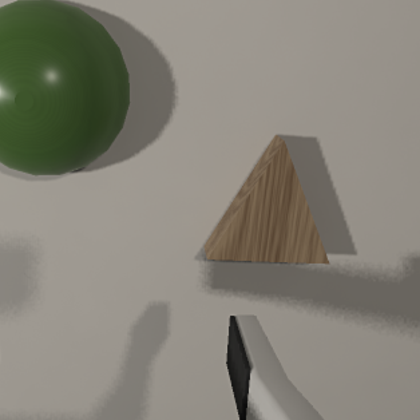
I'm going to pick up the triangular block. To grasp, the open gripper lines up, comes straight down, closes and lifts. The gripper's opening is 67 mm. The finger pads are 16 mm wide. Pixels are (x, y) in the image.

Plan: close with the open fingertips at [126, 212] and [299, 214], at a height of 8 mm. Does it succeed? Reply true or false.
false
